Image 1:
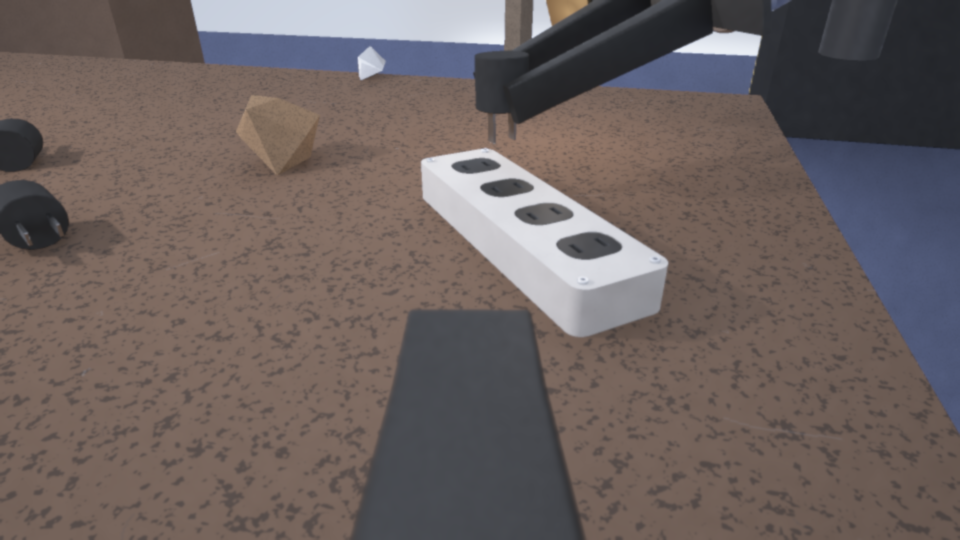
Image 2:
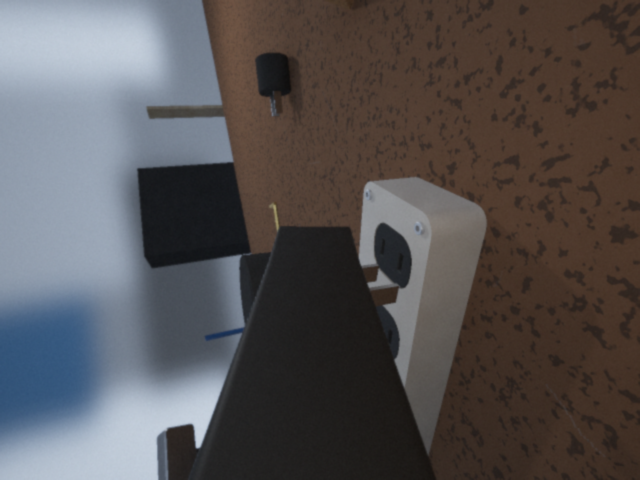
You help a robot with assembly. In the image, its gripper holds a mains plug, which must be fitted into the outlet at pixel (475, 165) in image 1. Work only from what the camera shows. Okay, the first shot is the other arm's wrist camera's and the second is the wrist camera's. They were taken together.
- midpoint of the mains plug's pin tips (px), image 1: (502, 140)
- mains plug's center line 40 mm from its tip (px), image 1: (501, 65)
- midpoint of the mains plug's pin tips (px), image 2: (386, 282)
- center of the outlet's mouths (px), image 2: (390, 254)
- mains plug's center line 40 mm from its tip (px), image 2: (265, 301)
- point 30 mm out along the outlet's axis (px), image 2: (316, 268)
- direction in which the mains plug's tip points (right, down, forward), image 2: [0.94, -0.10, 0.33]
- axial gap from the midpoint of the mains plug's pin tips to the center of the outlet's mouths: 11.3 mm
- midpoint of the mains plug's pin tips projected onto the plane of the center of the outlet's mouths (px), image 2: (416, 276)
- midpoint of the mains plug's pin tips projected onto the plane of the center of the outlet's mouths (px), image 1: (501, 160)
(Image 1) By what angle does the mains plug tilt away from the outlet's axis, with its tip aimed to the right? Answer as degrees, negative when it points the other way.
+1.4
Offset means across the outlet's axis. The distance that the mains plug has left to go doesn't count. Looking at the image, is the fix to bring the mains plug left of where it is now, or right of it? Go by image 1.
The fix is to bring it left.
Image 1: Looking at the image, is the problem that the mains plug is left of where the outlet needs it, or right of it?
It's right of it.
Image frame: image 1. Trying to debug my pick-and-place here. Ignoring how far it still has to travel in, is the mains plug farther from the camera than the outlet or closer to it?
Farther
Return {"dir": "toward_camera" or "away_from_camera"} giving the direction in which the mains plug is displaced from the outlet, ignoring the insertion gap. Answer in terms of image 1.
{"dir": "away_from_camera"}
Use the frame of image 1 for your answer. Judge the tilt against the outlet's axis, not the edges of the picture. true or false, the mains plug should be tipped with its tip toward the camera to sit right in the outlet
false
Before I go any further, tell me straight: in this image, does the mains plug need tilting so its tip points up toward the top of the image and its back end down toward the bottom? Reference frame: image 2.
Yes
